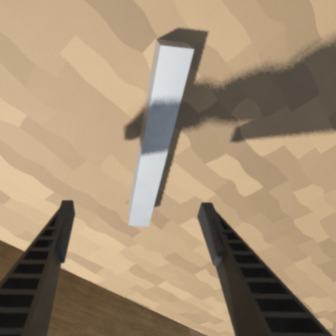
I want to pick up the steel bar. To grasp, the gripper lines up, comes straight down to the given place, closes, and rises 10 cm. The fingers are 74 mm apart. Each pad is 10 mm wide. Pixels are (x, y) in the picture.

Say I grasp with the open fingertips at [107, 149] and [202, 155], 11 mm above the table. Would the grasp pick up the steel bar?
Yes.
